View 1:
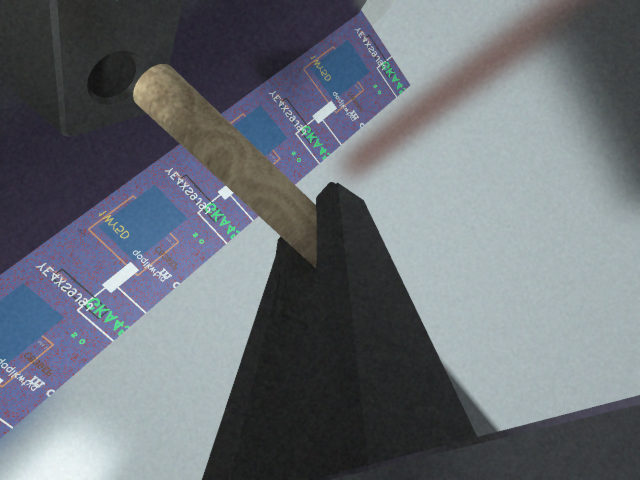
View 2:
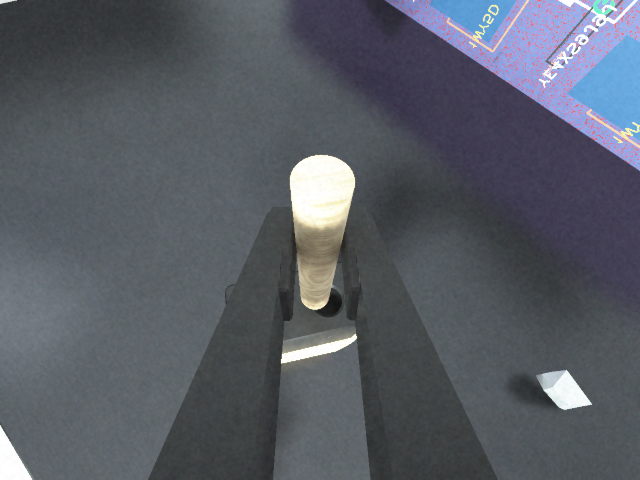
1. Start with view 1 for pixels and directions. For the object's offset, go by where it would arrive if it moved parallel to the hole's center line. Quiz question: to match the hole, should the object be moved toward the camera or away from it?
Away from it
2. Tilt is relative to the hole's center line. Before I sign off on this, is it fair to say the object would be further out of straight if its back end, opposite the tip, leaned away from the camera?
Yes
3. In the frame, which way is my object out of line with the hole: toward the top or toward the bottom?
top
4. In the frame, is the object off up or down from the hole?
up
